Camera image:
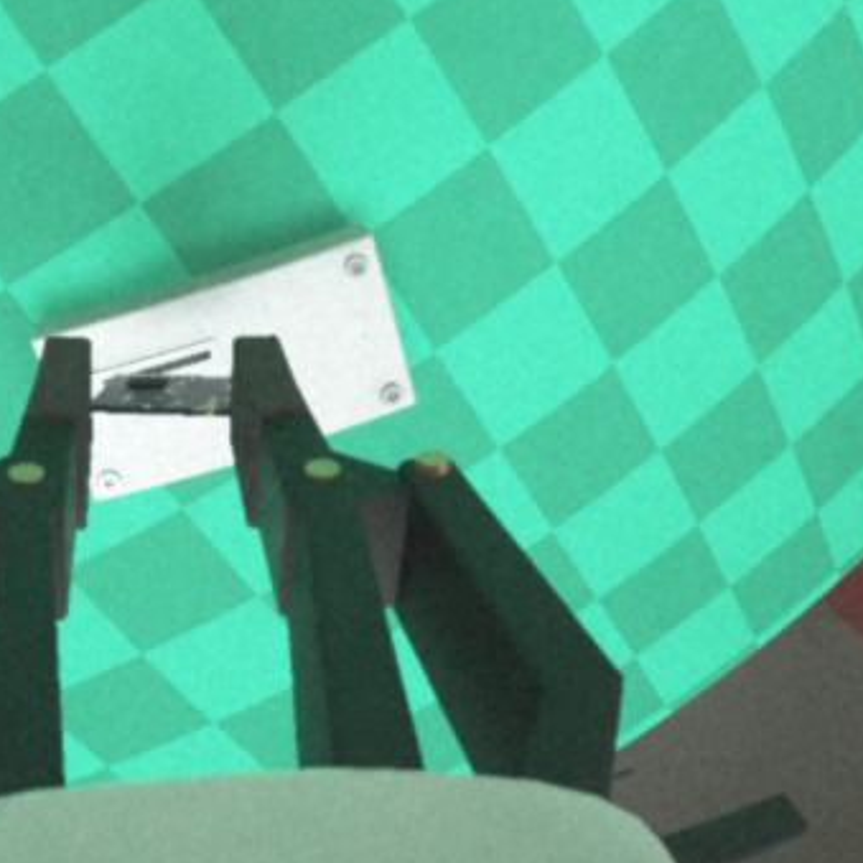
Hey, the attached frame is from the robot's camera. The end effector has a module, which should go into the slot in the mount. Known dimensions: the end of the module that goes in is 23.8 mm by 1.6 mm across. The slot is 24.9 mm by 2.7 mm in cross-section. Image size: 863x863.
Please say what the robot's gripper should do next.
Tilt the module's back end 5° to the right and 17° away from the viewer, pivoting on its tip. Roll it 18° anticlockwise, as seen from its back end. Shift the module 3 mm to the left and 4 mm away from the viewer. Then slide it straight in.
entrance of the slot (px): (157, 370)
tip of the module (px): (173, 377)
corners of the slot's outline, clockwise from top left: (101, 380), (209, 348), (213, 359), (105, 390)
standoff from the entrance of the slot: 14 mm
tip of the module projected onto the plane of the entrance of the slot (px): (170, 350)
